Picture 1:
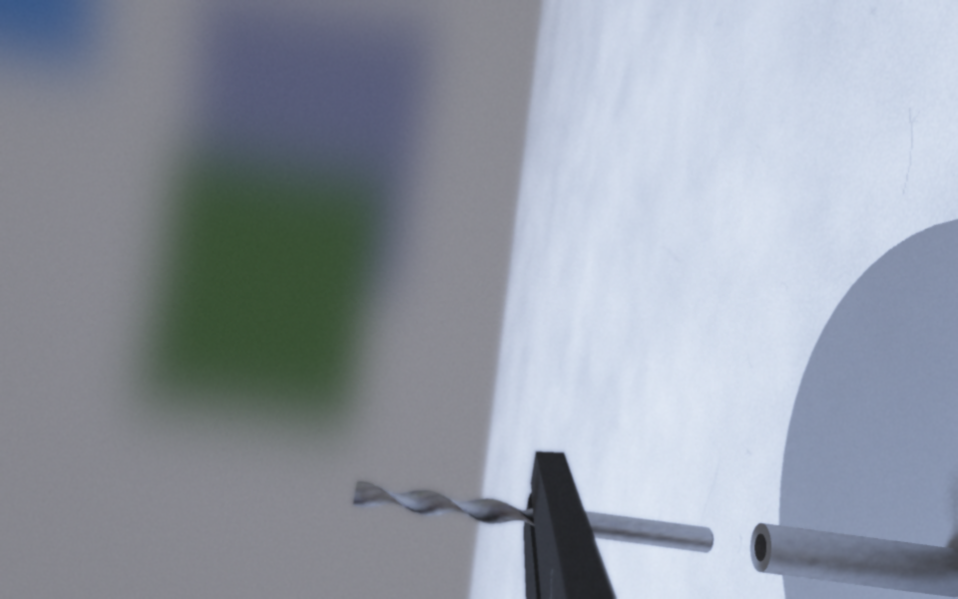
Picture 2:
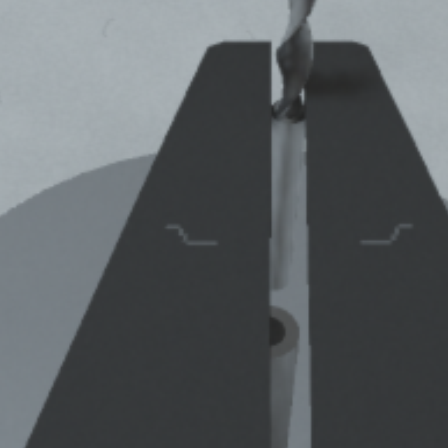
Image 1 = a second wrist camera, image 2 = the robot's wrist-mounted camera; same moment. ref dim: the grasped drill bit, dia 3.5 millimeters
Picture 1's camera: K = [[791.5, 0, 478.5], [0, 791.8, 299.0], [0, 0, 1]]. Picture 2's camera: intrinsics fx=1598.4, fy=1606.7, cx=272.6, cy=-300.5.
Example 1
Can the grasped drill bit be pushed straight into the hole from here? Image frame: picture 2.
Yes. It's lined up and straight, so guide it straight in.
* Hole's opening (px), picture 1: [760, 547]
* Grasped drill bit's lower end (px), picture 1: [709, 540]
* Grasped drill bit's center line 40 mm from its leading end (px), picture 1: [426, 502]
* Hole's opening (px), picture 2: [267, 331]
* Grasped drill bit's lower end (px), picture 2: [272, 279]
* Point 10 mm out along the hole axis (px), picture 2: [274, 260]
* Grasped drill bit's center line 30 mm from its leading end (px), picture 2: [295, 44]
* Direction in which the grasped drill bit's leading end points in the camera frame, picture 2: [-0.07, 0.88, 0.46]
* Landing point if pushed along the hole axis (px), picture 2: [267, 330]
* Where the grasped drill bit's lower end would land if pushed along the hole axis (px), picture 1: [760, 547]
